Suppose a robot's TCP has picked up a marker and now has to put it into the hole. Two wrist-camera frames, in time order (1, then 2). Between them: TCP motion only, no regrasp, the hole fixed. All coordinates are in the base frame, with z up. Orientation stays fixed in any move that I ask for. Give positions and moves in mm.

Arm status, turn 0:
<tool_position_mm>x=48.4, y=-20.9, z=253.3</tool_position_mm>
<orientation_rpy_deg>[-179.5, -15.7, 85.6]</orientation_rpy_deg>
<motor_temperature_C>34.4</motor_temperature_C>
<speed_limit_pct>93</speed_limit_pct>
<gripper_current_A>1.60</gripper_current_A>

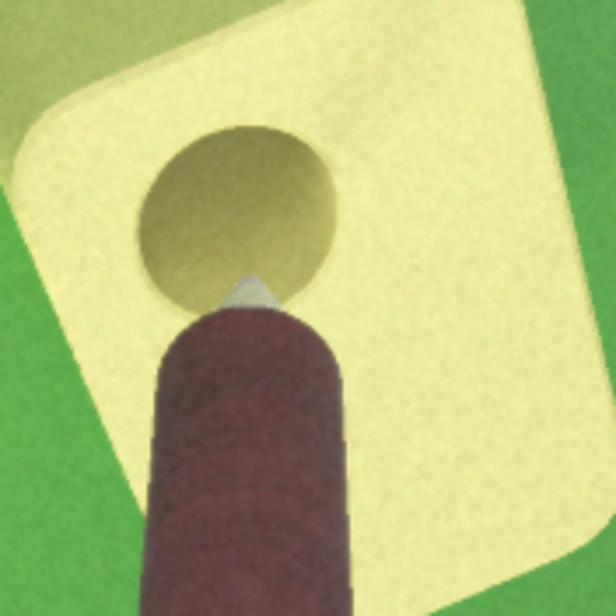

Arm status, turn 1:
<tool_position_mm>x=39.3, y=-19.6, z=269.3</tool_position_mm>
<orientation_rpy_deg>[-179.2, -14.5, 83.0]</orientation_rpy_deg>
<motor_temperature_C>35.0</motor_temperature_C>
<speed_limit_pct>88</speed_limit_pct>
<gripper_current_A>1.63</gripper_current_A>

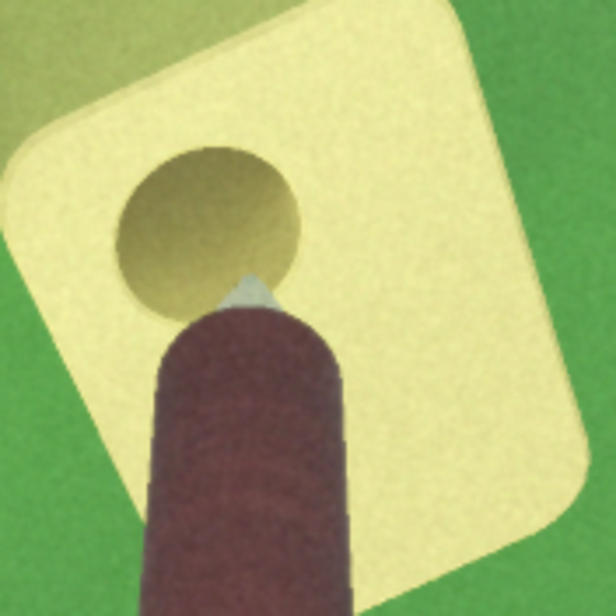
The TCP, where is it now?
x=39.3, y=-19.6, z=269.3
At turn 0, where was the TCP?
x=48.4, y=-20.9, z=253.3
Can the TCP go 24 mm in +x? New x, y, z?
x=63.3, y=-19.6, z=269.3
